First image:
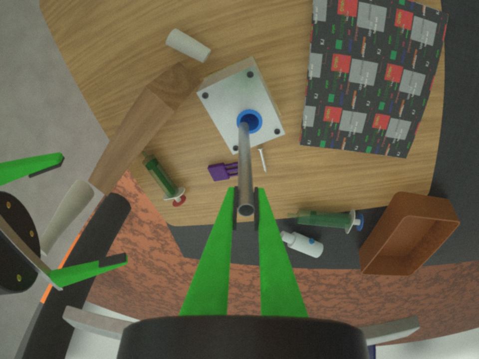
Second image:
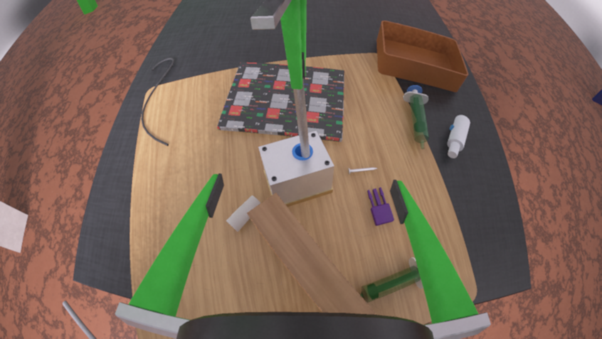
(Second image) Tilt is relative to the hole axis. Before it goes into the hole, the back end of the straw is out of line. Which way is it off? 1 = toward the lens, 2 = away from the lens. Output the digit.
2
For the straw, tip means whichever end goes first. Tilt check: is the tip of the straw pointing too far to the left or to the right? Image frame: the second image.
right
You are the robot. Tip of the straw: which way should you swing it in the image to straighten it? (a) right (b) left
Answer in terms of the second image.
b
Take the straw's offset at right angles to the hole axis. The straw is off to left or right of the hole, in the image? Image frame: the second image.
Right
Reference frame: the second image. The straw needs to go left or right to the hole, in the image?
Left
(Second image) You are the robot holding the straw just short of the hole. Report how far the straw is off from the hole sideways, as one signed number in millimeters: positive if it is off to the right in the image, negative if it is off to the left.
+3.2 mm
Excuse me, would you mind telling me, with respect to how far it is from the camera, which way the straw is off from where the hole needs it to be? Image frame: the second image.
Too near the camera
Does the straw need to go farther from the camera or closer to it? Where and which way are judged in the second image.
Farther from the camera, by 5.4 mm.
